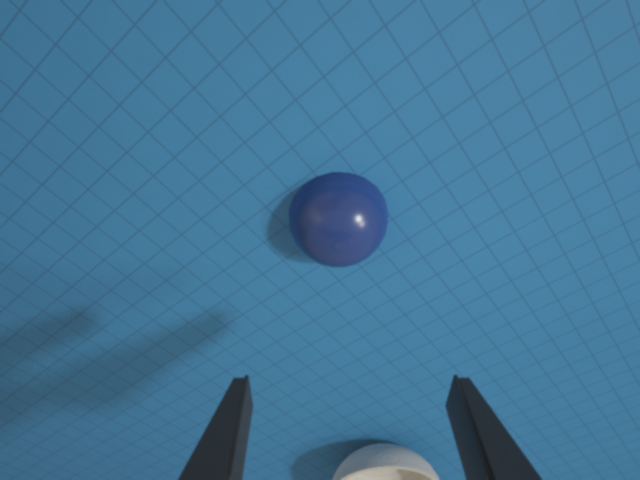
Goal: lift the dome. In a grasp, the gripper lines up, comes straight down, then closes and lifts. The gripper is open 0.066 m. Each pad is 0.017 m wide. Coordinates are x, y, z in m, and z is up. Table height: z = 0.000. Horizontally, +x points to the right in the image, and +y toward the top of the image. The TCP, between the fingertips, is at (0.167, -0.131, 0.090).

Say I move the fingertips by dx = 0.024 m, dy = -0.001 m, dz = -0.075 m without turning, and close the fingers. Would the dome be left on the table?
Yes
